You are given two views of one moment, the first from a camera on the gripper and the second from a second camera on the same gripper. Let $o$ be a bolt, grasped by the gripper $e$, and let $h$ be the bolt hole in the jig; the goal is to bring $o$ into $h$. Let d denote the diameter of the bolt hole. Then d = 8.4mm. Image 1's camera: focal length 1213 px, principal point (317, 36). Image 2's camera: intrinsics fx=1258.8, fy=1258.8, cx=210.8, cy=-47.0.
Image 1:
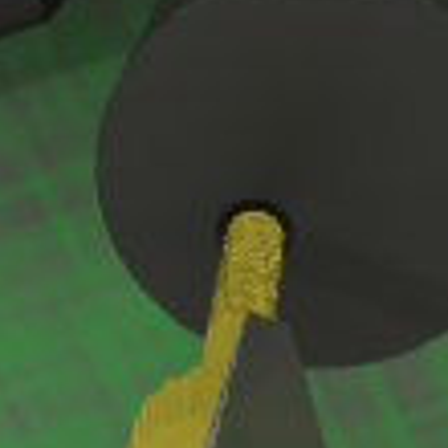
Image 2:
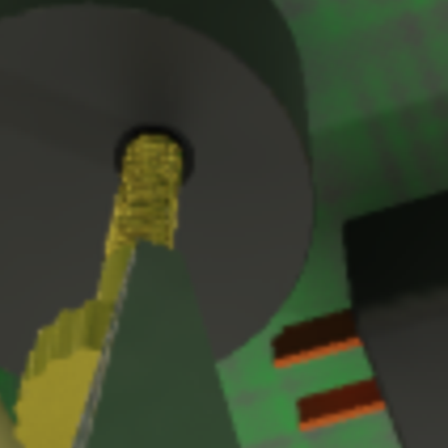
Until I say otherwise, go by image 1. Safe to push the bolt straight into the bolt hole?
Yes. It's lined up and straight, so slide it straight in.
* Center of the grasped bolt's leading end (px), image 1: (255, 234)
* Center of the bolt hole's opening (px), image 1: (254, 233)
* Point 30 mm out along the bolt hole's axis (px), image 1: (234, 357)
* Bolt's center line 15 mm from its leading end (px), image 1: (246, 290)
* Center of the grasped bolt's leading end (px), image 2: (153, 159)
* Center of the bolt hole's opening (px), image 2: (154, 158)
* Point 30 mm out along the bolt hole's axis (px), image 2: (135, 287)
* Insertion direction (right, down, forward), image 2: [0.03, -0.34, 0.94]
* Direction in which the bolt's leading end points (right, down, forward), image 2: [0.03, -0.34, 0.94]
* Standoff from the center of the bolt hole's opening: 0.2 mm
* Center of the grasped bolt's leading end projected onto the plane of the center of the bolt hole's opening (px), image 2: (153, 158)
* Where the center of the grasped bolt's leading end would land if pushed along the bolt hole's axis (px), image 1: (255, 234)
